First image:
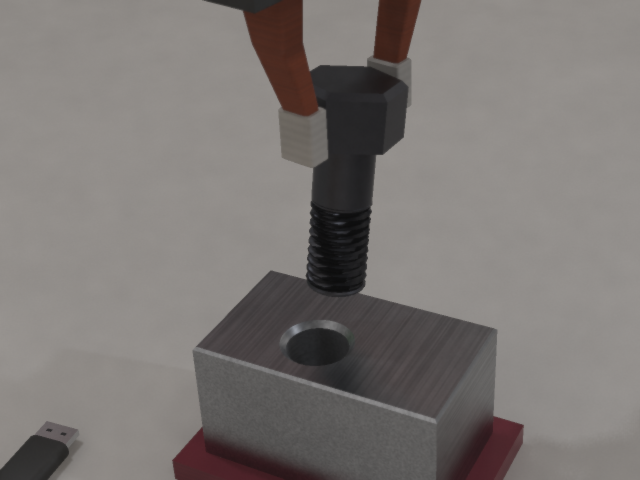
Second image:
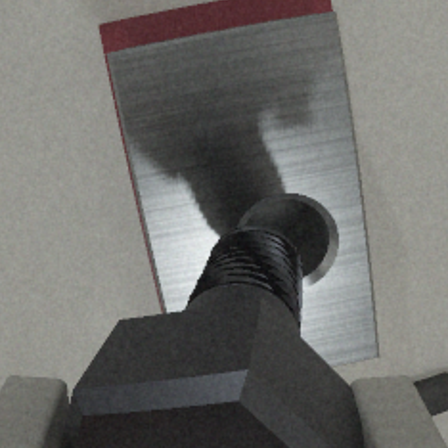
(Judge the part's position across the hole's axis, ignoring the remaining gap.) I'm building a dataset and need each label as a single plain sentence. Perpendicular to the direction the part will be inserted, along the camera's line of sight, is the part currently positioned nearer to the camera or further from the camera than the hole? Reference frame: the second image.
It is positioned nearer to the camera.
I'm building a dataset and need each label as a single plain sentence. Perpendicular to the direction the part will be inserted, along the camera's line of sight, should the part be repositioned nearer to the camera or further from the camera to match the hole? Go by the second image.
It should be repositioned further from the camera.
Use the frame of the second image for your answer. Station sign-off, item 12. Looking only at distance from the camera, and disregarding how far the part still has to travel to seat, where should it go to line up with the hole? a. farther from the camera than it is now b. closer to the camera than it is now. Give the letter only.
a
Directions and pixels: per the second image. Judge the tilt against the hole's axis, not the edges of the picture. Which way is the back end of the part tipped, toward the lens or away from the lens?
Toward the lens
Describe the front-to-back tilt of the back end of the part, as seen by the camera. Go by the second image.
Leaning toward the camera
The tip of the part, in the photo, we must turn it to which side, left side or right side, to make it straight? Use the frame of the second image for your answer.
left
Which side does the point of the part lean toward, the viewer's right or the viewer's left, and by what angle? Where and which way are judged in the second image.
The viewer's right, 9°
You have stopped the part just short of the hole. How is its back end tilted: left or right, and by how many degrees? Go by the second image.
Left, 9°
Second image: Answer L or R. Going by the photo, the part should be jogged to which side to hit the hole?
R
